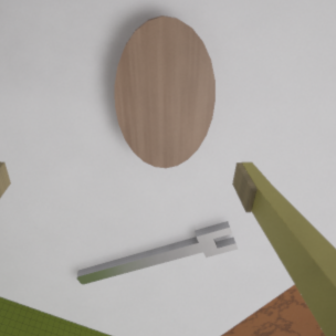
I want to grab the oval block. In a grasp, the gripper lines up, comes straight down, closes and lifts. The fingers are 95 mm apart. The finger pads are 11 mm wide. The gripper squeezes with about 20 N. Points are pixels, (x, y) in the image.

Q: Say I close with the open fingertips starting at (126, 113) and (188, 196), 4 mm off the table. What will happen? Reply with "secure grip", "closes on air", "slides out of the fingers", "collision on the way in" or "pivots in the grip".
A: collision on the way in
